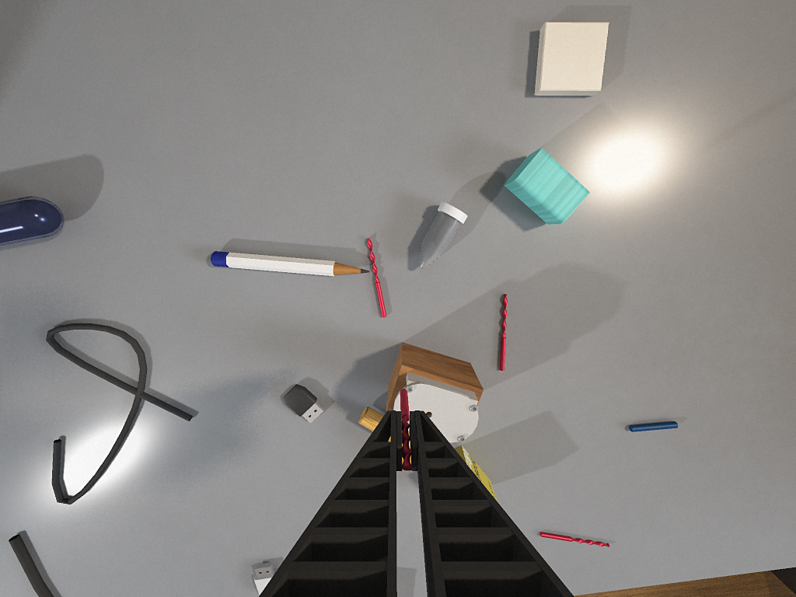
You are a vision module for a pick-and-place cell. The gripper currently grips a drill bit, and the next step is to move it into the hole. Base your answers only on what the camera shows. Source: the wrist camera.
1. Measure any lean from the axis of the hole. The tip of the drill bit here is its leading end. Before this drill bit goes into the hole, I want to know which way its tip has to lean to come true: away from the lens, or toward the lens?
Toward the lens
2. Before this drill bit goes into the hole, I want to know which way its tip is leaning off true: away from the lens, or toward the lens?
Away from the lens
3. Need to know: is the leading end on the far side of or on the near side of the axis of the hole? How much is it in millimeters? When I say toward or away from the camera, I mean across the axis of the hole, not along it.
34.0 mm to the near side
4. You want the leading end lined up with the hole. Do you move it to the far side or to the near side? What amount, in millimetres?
34.0 mm to the far side
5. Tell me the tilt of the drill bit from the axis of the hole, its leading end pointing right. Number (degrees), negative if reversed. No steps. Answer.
-1
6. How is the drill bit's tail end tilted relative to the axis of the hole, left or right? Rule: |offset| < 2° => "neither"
neither
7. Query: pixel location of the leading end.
x=403, y=392
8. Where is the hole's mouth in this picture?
x=428, y=414
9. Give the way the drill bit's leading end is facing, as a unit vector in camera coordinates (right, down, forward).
[0.00, -0.15, 0.99]
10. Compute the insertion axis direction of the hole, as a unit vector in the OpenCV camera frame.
[0.02, -0.20, 0.98]
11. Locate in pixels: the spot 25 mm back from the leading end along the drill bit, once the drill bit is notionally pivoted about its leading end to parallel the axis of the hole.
x=403, y=421
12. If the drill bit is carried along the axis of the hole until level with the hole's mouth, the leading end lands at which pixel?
x=403, y=360
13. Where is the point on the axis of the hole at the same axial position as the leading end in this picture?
x=434, y=457
